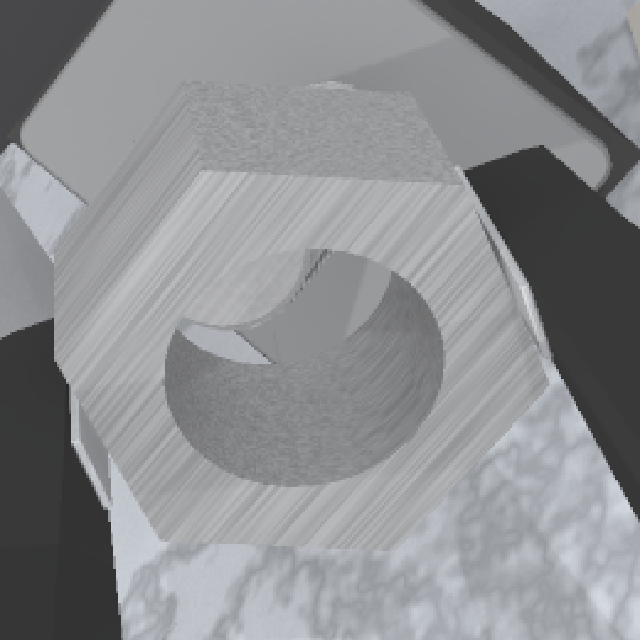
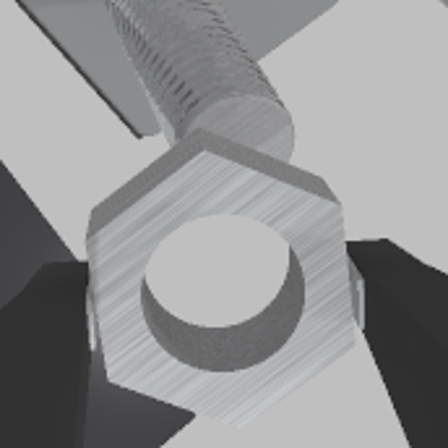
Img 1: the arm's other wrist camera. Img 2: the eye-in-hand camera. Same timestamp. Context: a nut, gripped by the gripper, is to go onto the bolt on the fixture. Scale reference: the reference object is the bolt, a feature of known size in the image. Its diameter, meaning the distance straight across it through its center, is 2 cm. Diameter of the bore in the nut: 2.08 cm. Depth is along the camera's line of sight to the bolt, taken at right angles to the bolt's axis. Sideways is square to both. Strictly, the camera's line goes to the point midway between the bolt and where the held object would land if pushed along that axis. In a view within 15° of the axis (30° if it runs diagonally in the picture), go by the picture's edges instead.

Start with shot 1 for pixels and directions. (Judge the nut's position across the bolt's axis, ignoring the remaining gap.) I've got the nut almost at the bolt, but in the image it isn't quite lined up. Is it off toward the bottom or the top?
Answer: top
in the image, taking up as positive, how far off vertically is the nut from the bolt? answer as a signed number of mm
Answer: +3.6 mm
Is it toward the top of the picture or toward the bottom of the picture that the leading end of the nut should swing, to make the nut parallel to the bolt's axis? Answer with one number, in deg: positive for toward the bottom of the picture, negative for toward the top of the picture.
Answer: 17.2
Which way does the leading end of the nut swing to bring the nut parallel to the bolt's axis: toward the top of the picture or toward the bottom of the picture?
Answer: Down
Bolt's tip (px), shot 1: [217, 239]
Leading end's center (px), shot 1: [272, 259]
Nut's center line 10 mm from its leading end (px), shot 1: [289, 322]
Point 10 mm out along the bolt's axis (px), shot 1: [194, 258]
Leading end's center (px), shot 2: [215, 257]
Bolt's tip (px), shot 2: [239, 149]
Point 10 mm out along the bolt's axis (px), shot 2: [258, 184]
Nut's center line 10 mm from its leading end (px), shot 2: [220, 278]
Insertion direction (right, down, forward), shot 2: [-0.30, -0.60, 0.74]
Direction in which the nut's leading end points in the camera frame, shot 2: [-0.08, -0.27, 0.96]
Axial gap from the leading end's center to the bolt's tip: 25.3 mm
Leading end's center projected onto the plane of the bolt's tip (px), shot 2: [171, 159]
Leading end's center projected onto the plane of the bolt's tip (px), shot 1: [320, 210]
